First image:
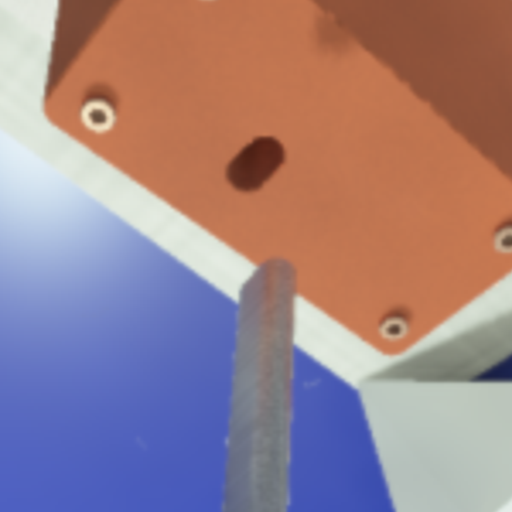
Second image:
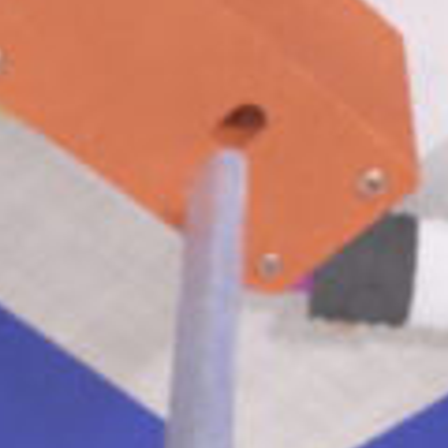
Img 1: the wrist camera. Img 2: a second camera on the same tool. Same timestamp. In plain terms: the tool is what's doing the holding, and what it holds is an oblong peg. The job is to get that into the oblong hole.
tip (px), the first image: x=267, y=283
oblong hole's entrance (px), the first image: x=255, y=165
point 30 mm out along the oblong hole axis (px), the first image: x=250, y=349
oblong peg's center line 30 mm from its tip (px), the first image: x=256, y=472
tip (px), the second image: x=218, y=172
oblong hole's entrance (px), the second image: x=239, y=128
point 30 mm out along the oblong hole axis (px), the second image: x=224, y=262
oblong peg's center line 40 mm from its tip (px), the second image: x=199, y=423
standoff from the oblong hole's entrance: 16.4 mm
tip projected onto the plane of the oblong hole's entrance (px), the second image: x=227, y=106
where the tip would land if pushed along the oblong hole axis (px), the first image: x=269, y=188
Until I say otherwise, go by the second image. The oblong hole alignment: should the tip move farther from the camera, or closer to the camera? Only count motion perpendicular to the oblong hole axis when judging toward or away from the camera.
farther
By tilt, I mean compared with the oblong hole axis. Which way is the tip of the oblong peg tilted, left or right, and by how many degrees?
Left, 2 degrees
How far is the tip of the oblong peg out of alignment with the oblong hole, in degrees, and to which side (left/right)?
2 degrees, left
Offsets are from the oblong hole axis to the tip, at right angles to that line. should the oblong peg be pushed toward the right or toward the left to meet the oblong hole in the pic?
toward the right
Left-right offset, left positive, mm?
2.0 mm
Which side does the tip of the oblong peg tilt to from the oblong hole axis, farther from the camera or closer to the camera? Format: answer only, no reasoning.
closer
